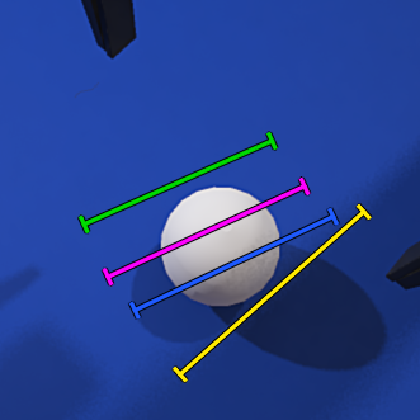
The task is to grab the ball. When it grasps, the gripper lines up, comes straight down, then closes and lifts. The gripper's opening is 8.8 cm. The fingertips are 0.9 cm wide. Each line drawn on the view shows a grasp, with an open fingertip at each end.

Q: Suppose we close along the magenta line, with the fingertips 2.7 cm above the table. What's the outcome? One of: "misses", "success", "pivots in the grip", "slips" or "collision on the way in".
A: success
